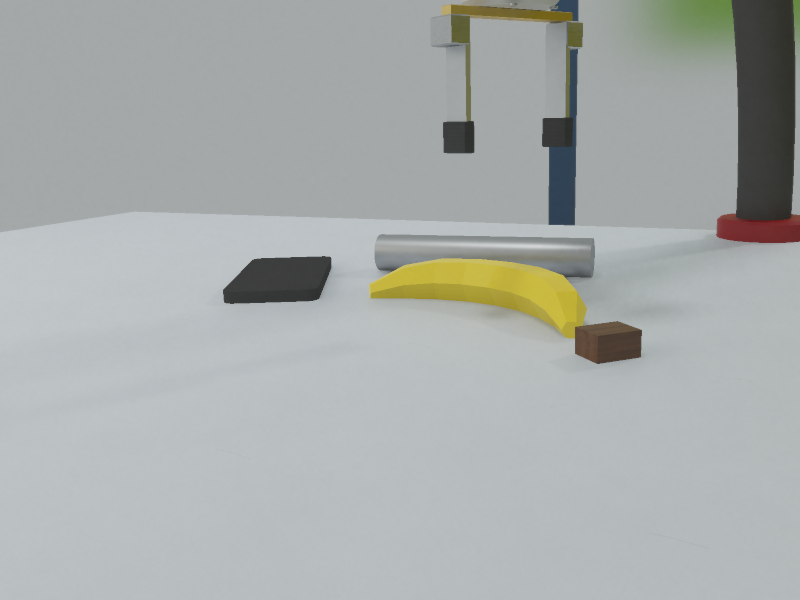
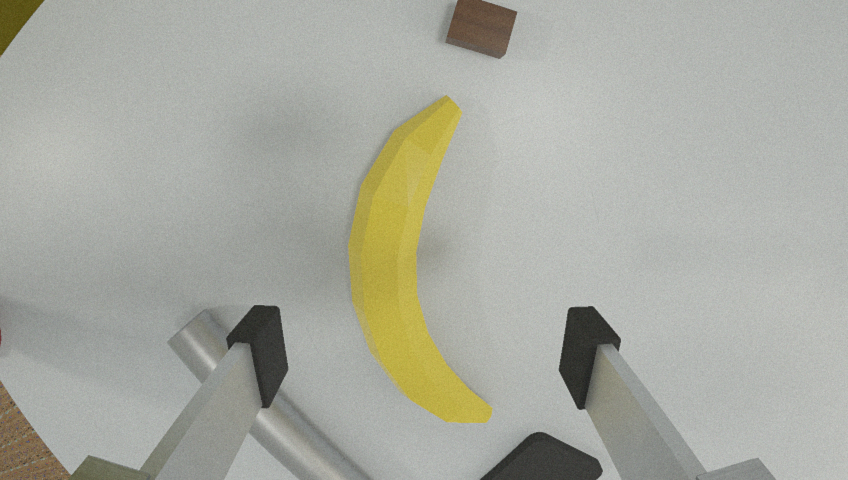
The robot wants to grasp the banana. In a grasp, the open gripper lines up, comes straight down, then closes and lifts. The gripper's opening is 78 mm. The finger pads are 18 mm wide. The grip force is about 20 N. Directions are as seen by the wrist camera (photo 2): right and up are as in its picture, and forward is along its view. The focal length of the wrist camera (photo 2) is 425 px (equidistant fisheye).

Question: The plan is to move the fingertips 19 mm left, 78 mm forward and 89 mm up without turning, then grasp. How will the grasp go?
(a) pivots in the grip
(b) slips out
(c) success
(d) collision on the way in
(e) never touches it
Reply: b

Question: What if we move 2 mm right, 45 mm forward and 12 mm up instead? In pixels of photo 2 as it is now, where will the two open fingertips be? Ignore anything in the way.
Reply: (326, 280) and (531, 281)

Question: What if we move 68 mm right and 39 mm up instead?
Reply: (530, 200) and (746, 208)

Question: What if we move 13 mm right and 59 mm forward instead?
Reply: (361, 307) and (548, 307)

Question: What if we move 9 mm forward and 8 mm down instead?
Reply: (295, 358) and (552, 358)

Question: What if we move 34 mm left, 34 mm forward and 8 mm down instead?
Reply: (231, 333) and (439, 341)

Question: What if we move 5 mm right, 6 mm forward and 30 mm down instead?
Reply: (313, 426) and (564, 425)

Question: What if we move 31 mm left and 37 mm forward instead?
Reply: (241, 313) and (447, 318)

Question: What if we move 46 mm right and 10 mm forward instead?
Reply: (447, 334) and (677, 324)
